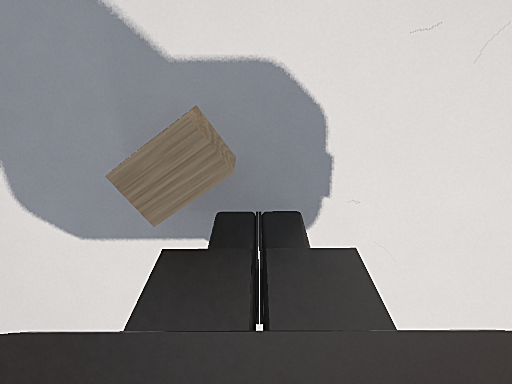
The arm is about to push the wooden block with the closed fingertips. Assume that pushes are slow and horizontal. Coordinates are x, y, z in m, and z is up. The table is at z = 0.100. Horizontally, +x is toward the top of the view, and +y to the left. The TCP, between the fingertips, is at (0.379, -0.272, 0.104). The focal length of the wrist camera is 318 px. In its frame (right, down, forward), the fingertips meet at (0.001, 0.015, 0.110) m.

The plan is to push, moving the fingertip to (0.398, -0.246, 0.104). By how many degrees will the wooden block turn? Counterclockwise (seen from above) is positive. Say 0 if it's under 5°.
-35
